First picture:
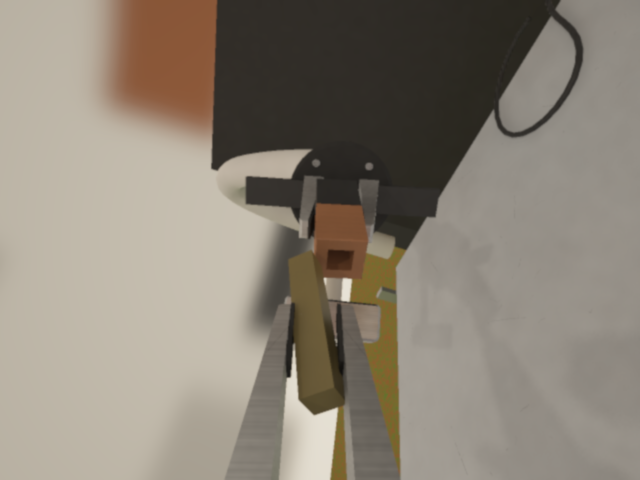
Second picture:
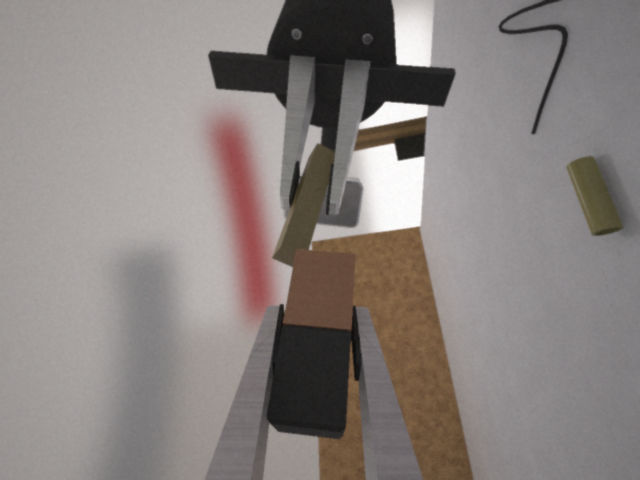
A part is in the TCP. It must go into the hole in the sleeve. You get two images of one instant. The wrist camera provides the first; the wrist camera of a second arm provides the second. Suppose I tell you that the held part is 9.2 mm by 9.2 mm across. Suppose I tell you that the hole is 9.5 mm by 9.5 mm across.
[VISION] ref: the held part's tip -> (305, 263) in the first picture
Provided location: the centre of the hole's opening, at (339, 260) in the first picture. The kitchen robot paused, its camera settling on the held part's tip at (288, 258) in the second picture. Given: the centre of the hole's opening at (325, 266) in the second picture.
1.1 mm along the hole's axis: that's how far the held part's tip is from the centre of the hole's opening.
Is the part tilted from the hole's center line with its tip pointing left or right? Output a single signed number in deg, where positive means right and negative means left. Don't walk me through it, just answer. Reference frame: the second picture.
-7
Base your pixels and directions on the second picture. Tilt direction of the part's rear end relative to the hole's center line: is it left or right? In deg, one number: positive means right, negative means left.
7
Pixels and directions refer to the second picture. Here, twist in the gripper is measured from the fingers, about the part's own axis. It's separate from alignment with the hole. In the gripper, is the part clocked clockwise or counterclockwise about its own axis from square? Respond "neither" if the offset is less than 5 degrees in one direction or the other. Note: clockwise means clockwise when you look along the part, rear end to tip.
counterclockwise
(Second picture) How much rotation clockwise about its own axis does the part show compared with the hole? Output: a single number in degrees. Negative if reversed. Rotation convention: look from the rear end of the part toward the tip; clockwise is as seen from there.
-27
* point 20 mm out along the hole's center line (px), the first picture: (343, 300)
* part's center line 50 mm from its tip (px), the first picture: (322, 393)
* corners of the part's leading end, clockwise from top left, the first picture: (288, 259), (311, 249), (321, 266), (299, 276)
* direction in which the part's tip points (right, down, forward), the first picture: [-0.12, -0.59, 0.80]
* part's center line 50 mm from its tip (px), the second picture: (321, 158)
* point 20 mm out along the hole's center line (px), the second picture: (331, 219)
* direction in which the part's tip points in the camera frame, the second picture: [-0.22, 0.80, -0.56]
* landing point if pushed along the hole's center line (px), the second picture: (288, 261)
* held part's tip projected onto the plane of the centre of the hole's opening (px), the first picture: (305, 261)
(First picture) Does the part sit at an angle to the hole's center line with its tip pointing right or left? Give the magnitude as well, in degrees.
left, 7 degrees
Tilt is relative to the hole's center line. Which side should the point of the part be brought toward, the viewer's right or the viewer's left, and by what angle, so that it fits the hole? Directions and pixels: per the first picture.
The viewer's right, 7°
